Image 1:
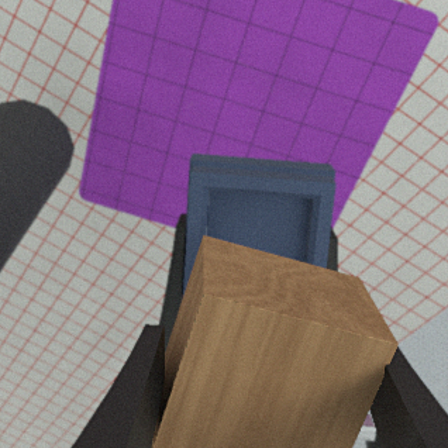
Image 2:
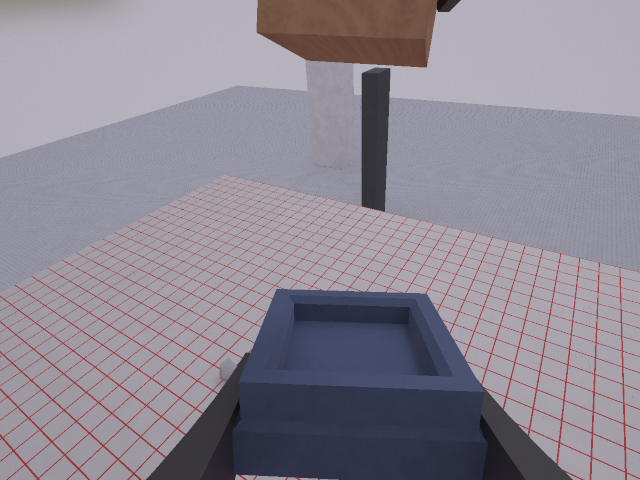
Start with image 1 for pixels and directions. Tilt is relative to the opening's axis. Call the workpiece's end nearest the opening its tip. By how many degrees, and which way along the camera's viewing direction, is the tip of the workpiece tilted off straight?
3° toward the camera

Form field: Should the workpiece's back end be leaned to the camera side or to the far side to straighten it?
The back end should be leaned 3° to the camera side.

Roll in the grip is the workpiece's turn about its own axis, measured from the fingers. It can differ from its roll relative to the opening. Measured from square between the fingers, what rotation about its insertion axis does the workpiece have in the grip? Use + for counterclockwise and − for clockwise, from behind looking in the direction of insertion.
-16°

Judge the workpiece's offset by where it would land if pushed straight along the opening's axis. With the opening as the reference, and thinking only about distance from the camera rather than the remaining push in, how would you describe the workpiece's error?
Closer to the camera than the target

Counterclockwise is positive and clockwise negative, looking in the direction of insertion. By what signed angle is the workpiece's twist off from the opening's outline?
-13°

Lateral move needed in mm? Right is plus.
1.3 mm

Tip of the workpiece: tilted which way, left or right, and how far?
4° to the left

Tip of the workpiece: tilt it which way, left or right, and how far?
4° to the right

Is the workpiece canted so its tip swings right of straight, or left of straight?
Left
